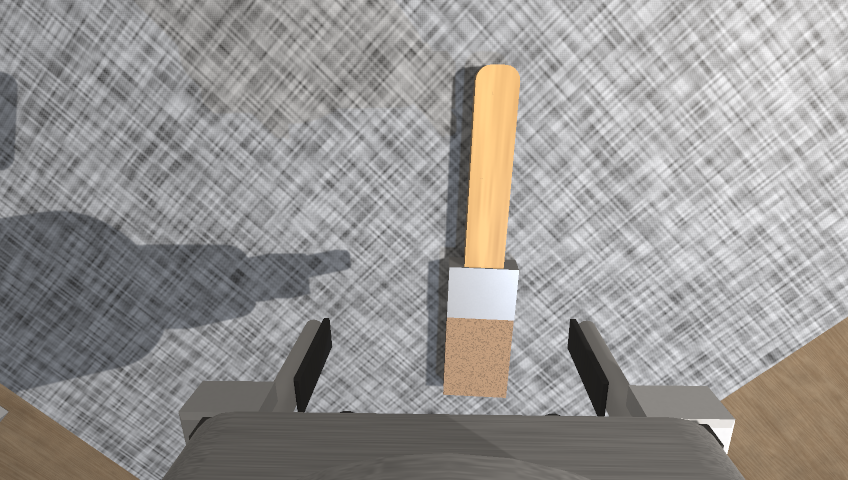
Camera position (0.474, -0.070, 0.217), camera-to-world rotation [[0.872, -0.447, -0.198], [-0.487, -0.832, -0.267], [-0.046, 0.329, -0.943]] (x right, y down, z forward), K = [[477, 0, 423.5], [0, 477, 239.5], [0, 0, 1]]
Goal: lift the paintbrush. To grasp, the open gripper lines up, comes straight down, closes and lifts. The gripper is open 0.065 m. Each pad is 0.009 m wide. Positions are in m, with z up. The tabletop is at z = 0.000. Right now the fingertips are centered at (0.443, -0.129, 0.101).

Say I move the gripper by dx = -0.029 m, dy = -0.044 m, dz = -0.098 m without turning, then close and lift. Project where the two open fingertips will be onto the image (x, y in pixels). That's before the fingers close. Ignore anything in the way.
(375, 324) and (504, 325)

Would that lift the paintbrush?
No.

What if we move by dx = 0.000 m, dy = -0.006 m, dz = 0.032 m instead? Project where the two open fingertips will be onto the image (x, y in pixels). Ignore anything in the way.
(313, 429) and (616, 434)

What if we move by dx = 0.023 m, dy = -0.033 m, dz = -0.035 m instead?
(457, 328) and (643, 329)
